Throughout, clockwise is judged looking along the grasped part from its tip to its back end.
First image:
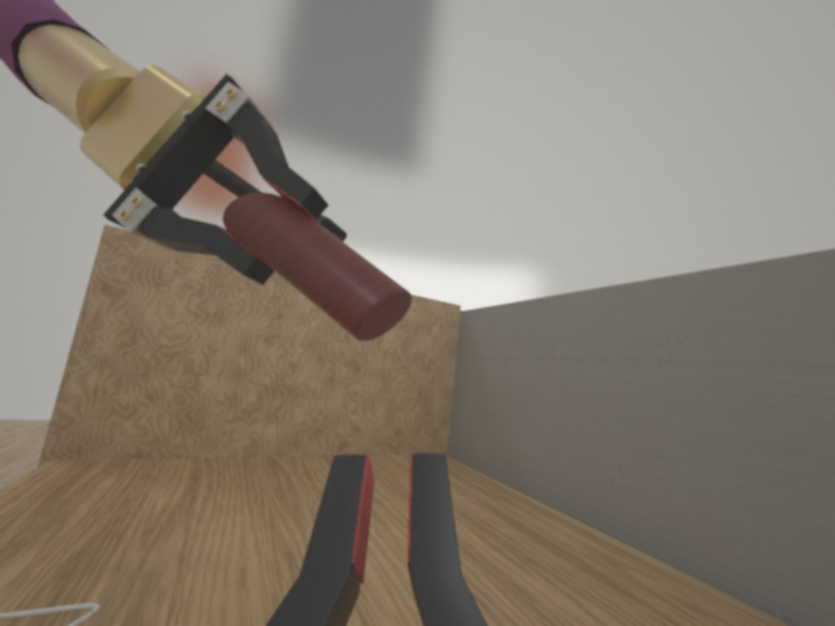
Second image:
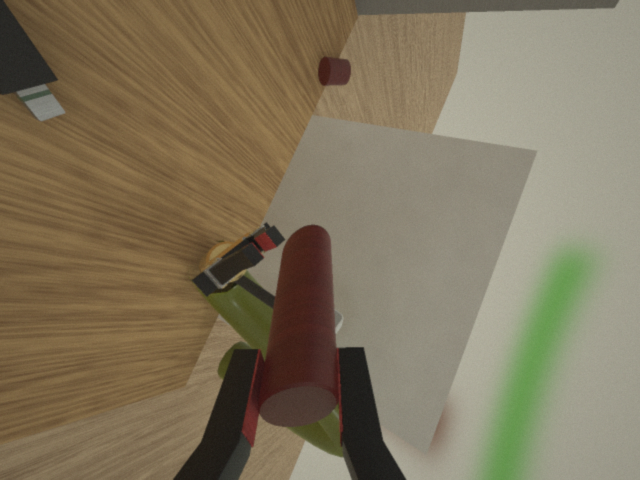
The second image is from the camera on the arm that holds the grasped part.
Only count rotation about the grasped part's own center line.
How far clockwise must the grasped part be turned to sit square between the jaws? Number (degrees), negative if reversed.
22
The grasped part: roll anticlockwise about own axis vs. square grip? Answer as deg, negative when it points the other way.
22
